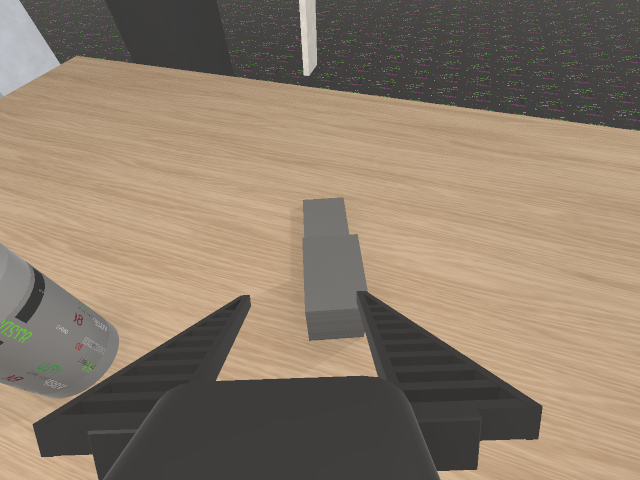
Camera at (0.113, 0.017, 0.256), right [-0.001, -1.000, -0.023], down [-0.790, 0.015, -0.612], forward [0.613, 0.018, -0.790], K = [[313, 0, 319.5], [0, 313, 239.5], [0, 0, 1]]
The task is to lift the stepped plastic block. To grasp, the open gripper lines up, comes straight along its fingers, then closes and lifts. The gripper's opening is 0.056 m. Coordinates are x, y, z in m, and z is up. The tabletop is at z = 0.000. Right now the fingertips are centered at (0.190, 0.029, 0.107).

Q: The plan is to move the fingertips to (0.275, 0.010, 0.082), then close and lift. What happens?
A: The fingers miss it, and close on air.

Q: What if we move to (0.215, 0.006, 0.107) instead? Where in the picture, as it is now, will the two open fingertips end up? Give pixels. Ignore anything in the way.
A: (296, 260) and (393, 257)

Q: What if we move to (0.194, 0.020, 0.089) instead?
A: (273, 308) and (369, 305)
